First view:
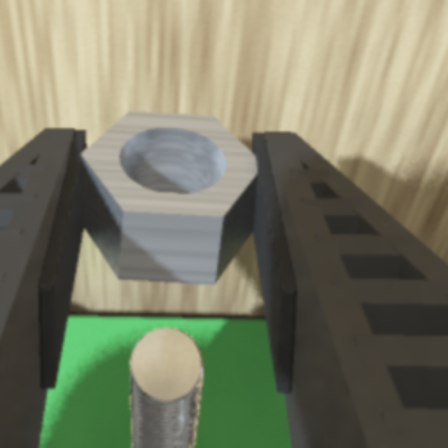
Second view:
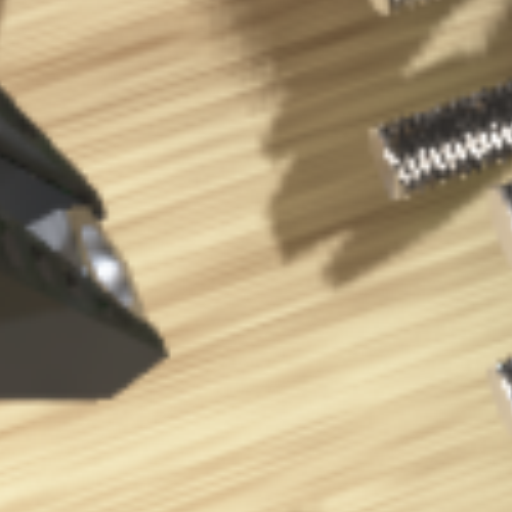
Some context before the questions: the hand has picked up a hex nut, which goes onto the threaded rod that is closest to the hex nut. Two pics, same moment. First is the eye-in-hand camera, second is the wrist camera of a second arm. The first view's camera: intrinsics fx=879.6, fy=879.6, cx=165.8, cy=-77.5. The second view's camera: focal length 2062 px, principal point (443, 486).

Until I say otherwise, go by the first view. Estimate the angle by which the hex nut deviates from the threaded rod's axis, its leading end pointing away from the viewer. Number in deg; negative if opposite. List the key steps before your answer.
If it were straight, the hex nut would be seen about 28° from end-on
It's seen about 49° from end-on
Its back end leans 49 - 28 = 21° away from the viewer, so its leading end points toward the viewer
=> -21
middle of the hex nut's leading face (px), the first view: (166, 226)
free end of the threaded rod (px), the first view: (166, 363)
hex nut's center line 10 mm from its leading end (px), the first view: (172, 160)
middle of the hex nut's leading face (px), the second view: (107, 265)
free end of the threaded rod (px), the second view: (382, 164)
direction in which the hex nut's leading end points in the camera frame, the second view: [0.88, -0.45, -0.18]
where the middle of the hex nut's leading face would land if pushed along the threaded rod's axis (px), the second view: (384, 168)
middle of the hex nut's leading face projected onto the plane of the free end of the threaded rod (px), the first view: (162, 362)
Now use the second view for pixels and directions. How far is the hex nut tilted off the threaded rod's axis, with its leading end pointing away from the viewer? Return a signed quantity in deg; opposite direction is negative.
-19
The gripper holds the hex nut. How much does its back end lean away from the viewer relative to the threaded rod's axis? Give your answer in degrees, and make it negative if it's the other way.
19
